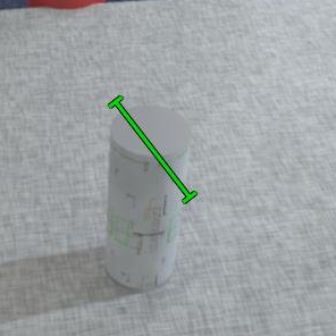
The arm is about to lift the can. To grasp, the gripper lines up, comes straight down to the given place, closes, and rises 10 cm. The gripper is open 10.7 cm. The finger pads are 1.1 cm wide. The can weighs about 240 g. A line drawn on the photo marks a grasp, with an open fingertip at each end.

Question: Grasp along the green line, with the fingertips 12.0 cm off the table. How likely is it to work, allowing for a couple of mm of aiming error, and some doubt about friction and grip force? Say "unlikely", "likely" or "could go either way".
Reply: likely
